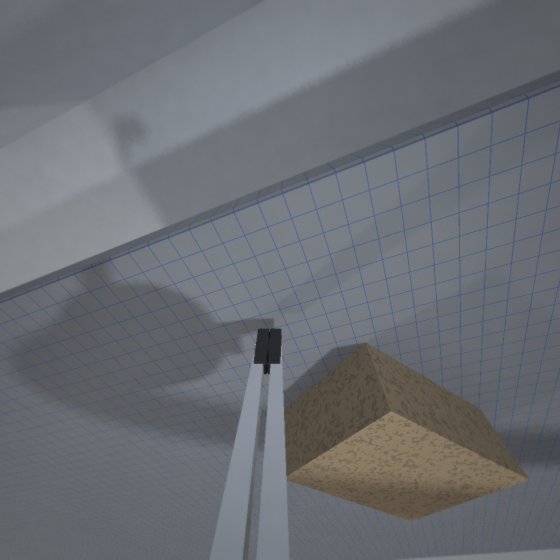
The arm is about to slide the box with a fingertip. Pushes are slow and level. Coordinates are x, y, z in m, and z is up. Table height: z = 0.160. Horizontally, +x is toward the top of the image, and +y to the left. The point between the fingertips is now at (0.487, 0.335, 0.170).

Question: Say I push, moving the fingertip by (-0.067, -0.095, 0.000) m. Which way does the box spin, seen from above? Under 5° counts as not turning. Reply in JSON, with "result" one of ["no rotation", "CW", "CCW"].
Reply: {"result": "CW"}

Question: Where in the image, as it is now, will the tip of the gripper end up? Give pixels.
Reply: (398, 401)

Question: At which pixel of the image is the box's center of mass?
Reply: (390, 440)
